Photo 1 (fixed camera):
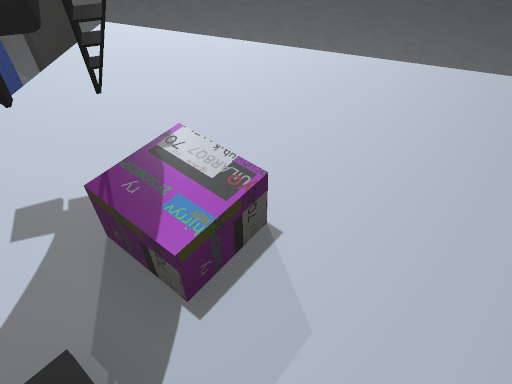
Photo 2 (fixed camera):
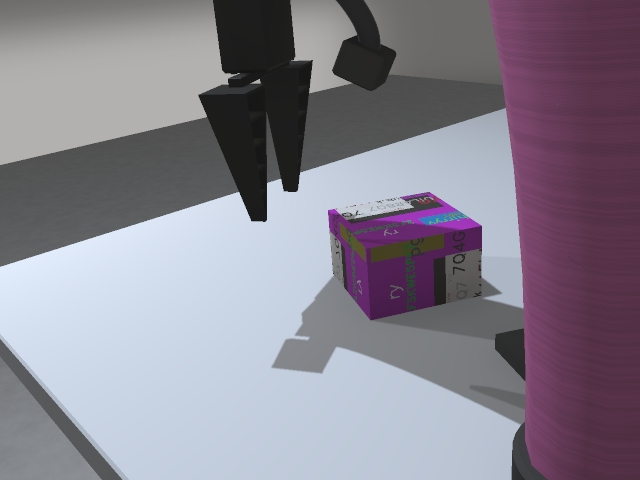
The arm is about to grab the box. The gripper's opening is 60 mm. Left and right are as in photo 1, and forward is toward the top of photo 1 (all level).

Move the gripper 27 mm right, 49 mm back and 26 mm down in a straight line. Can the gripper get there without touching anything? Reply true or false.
true
